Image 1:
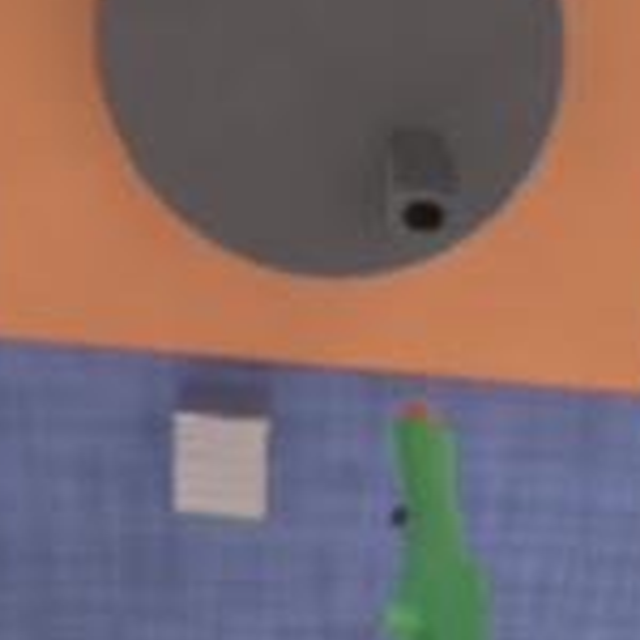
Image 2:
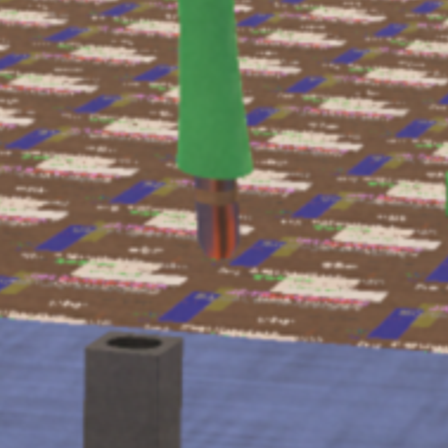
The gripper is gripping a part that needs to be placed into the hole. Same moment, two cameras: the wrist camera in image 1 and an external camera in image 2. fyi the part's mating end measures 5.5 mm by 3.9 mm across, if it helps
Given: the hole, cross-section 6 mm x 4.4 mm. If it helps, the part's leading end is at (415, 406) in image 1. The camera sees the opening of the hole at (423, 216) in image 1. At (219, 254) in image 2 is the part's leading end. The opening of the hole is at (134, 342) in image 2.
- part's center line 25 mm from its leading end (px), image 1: (424, 475)
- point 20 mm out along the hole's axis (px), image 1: (427, 281)
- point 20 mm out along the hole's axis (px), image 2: (138, 171)
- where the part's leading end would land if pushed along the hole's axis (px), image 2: (219, 273)
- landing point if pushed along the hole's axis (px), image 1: (415, 398)
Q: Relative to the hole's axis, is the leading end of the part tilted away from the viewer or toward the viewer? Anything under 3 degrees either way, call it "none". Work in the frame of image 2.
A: away
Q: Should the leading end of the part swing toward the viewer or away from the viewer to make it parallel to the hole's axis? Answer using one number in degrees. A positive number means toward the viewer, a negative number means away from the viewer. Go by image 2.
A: 7
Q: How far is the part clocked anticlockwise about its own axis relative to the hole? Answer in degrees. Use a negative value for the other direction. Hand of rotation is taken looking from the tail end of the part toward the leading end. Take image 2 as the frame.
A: -19
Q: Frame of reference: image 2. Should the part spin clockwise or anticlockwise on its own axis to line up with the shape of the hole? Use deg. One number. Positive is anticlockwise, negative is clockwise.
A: 19
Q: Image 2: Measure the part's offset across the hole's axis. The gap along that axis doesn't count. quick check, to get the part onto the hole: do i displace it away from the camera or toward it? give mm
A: toward the camera, 28 mm
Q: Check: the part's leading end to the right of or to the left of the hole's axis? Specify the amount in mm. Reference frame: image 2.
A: 9 mm right
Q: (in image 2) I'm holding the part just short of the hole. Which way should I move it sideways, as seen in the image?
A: Left.
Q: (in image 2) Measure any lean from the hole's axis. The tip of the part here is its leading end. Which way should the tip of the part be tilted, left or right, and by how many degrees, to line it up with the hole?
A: Left, 4 degrees
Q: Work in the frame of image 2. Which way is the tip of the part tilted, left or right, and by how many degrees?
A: Right, 4 degrees
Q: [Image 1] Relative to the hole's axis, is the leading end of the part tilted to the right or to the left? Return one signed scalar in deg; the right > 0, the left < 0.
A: -2
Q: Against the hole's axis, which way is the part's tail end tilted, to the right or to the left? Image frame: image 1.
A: right
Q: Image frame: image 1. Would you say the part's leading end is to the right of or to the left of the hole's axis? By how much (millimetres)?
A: 2 mm left
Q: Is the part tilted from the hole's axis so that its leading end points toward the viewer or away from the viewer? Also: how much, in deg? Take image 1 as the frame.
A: 8 degrees away
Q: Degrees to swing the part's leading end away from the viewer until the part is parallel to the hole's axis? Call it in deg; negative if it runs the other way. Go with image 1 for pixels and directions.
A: -8
